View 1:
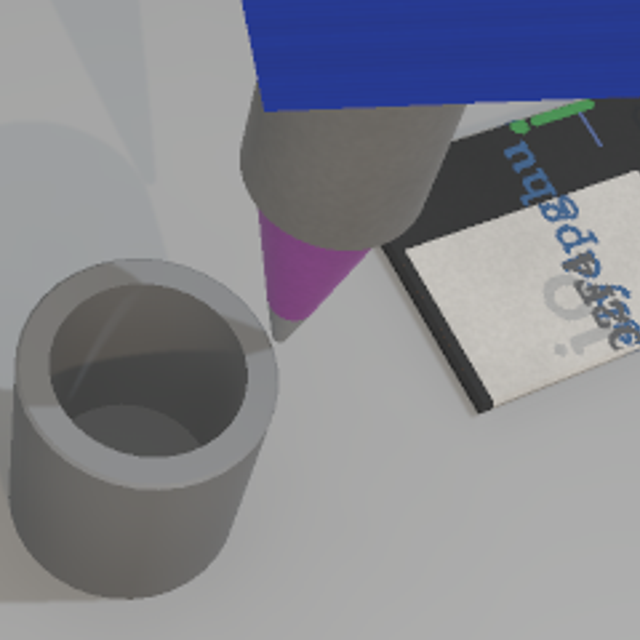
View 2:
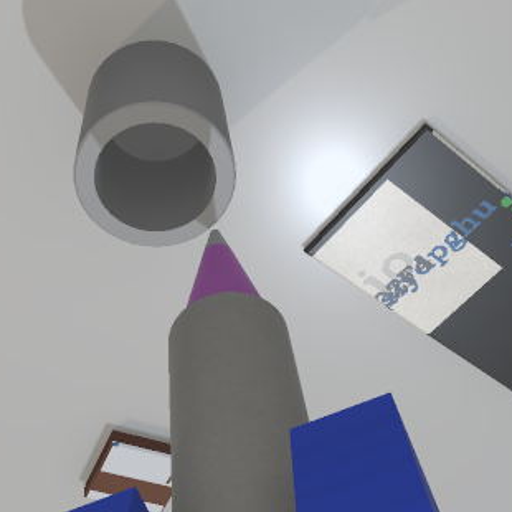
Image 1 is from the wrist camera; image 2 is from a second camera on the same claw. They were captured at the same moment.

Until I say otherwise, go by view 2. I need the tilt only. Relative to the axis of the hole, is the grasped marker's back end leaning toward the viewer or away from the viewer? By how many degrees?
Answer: 0°
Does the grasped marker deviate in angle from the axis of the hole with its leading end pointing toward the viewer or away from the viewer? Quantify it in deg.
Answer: 0°
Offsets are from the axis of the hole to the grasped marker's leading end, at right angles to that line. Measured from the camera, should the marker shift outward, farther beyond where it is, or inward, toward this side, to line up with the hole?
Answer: Inward
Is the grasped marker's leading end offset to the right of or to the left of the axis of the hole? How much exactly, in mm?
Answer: 8.9 mm right
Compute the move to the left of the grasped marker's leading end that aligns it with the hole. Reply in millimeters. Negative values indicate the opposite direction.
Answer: 8.9
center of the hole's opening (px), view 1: [149, 368]
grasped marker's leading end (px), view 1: [279, 335]
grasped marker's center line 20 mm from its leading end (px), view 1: [316, 223]
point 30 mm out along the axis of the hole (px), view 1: [185, 192]
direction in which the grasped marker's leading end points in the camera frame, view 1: [-0.25, 0.40, 0.88]
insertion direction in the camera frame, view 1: [-0.25, 0.40, 0.88]
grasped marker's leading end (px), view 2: [215, 233]
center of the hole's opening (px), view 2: [155, 179]
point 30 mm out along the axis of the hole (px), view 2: [155, 288]
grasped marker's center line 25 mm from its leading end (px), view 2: [226, 326]
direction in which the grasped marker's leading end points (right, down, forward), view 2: [-0.10, -0.54, 0.83]
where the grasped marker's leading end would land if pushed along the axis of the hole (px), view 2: [214, 229]
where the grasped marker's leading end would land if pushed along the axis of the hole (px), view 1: [277, 341]
